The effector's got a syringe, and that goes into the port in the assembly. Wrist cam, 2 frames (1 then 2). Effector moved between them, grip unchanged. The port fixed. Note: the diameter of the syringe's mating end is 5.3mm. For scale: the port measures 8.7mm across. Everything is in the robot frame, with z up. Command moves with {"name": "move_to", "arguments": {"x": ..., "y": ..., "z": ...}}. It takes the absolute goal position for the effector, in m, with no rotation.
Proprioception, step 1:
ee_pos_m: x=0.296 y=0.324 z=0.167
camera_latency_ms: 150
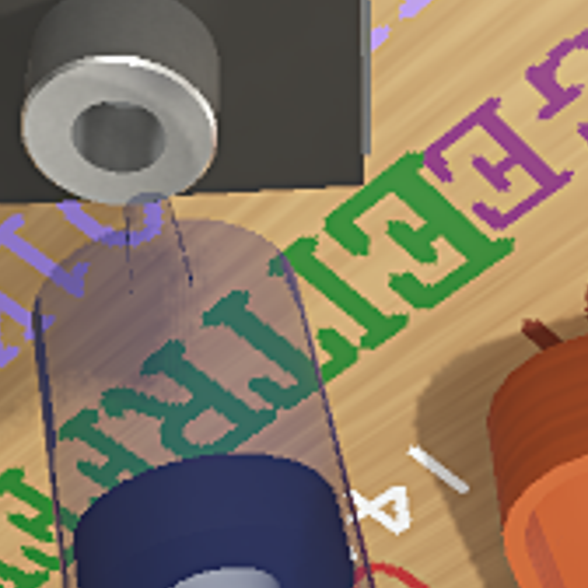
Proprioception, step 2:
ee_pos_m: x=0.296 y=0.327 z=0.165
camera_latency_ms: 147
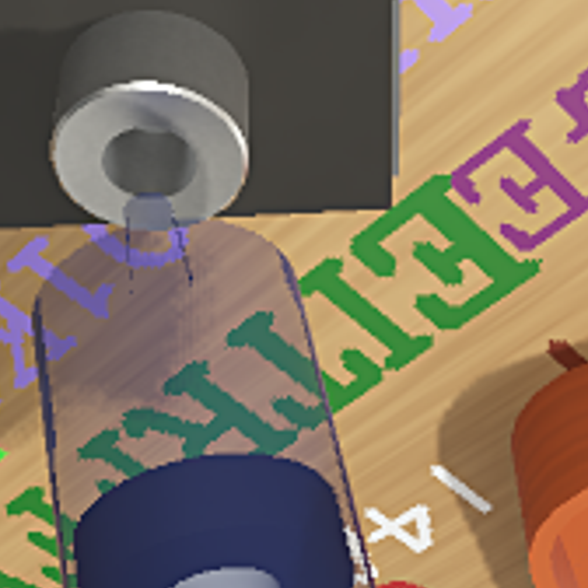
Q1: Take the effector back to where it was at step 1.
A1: {"name": "move_to", "arguments": {"x": 0.296, "y": 0.324, "z": 0.167}}
